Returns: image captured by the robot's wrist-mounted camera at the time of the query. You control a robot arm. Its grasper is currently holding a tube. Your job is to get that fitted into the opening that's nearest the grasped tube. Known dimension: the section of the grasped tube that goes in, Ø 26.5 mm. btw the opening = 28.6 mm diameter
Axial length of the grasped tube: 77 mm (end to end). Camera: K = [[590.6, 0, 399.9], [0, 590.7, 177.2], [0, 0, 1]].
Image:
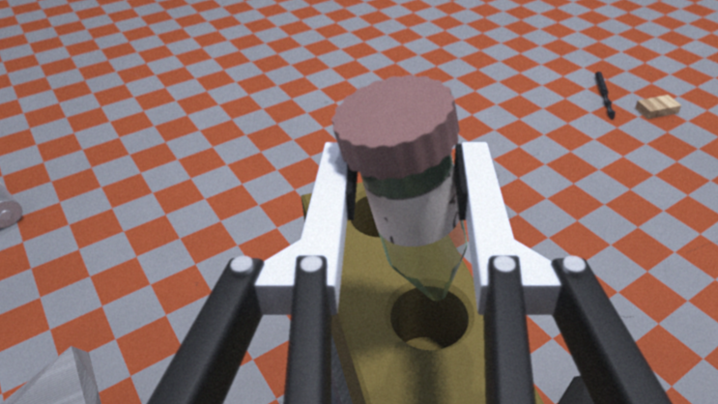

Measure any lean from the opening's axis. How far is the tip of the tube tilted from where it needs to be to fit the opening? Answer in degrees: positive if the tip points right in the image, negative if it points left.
+11.2°
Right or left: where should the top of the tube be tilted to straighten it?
right
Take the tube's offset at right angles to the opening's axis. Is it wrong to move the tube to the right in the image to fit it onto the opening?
Yes
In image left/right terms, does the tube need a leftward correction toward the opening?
Yes
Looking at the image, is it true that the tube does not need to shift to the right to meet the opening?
Yes
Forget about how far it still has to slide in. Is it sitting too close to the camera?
Yes
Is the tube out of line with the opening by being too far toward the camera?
Yes
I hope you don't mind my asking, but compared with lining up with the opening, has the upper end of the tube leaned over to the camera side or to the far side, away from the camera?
Camera side
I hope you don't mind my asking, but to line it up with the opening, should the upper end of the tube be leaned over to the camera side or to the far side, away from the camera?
Far side
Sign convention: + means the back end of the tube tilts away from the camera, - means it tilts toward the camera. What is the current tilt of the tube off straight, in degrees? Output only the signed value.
-1.6
